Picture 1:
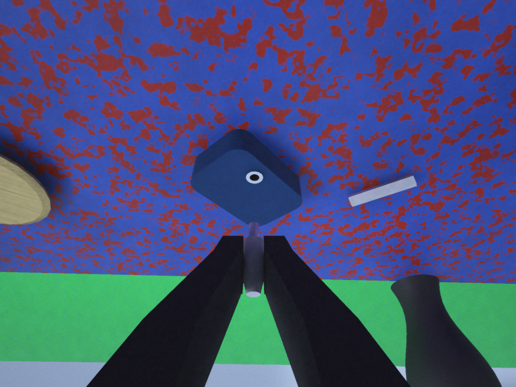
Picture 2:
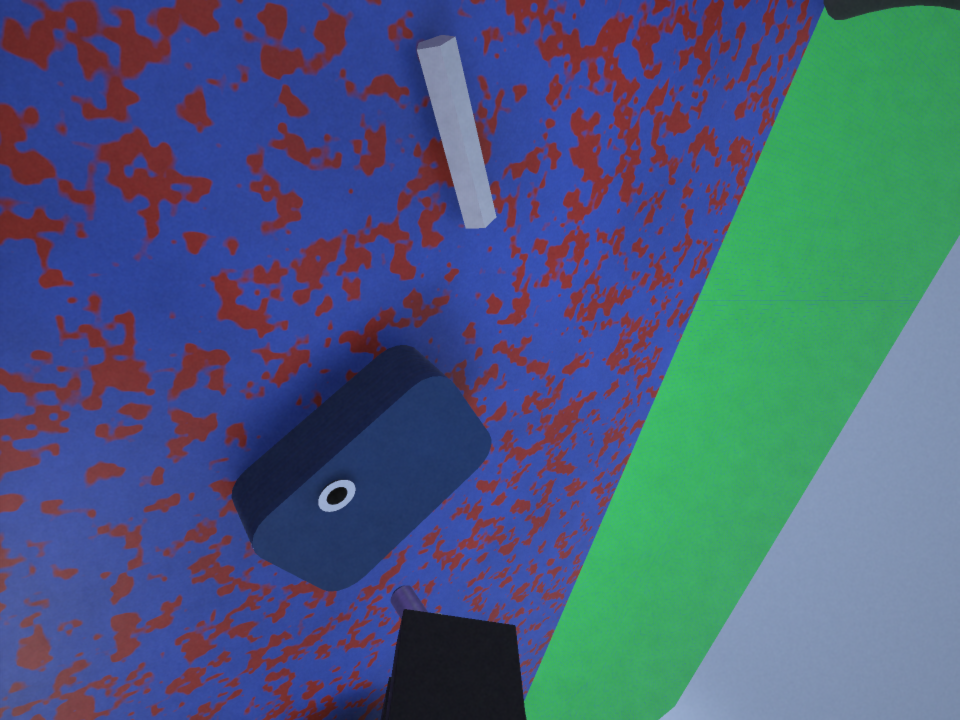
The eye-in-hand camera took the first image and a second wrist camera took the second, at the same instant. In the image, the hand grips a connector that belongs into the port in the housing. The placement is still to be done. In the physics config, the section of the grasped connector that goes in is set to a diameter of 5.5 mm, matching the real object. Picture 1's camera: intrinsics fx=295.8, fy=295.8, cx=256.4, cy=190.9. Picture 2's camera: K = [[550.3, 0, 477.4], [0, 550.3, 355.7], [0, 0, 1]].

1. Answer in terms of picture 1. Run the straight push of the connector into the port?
Yes. It's lined up and straight, so guide it straight in.
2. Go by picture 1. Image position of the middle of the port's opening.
(254, 177)
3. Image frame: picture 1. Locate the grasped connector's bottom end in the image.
(253, 223)
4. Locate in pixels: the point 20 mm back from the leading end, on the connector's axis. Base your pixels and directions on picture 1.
(253, 256)
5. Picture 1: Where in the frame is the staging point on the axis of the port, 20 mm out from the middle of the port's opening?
(254, 202)
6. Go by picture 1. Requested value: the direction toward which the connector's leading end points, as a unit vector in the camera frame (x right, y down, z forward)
[0.00, -0.74, 0.67]
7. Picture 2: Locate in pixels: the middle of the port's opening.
(337, 495)
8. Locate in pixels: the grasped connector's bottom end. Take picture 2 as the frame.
(399, 592)
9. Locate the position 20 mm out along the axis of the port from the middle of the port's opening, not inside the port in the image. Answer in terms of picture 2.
(370, 547)
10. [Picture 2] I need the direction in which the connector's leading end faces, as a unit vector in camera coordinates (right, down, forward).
[-0.58, -0.46, 0.67]
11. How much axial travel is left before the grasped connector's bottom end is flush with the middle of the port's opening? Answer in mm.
34.8 mm
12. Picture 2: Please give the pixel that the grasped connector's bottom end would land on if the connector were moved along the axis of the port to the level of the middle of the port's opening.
(337, 495)
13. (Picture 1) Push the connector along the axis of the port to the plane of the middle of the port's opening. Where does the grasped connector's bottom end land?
(254, 177)
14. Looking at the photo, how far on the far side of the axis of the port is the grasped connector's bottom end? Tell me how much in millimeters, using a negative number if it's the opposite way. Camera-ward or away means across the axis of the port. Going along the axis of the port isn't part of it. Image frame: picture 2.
0.1
